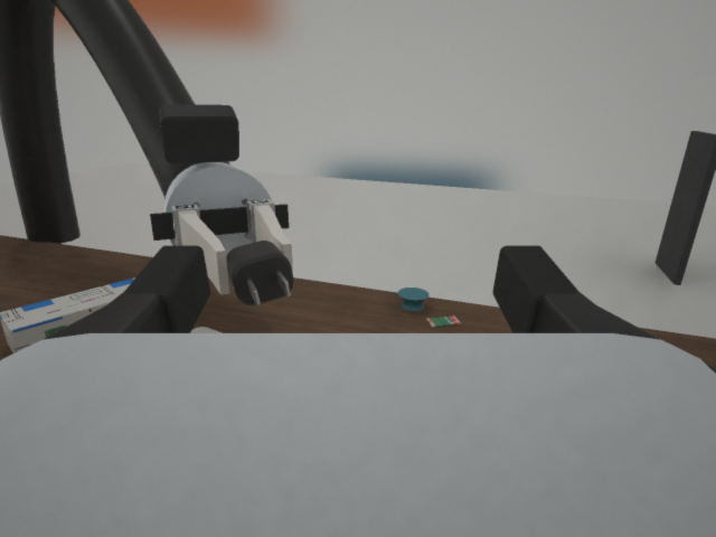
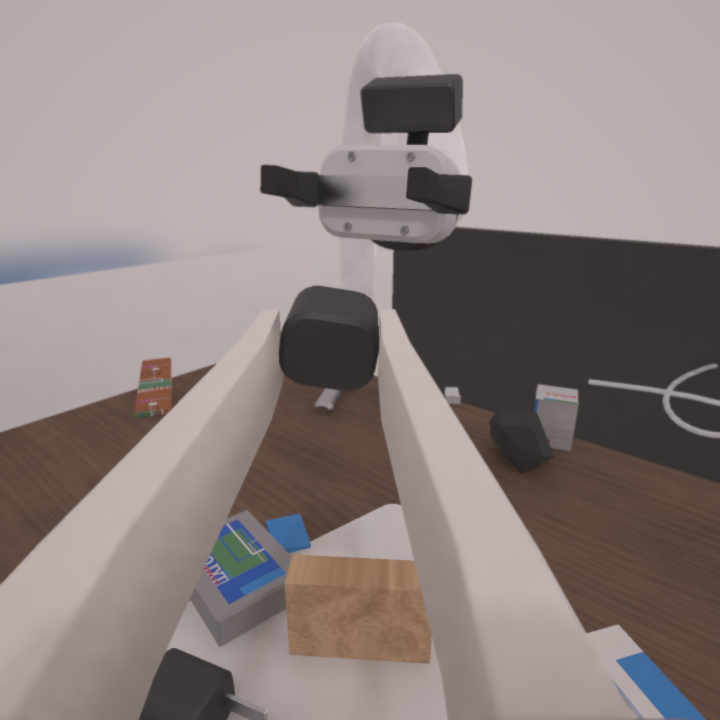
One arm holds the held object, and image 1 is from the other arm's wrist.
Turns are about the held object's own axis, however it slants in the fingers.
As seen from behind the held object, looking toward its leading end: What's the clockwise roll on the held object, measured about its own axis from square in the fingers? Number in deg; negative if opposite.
+9

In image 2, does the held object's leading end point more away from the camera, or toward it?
Away

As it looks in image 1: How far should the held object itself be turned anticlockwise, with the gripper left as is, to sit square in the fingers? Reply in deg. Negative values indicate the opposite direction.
-9
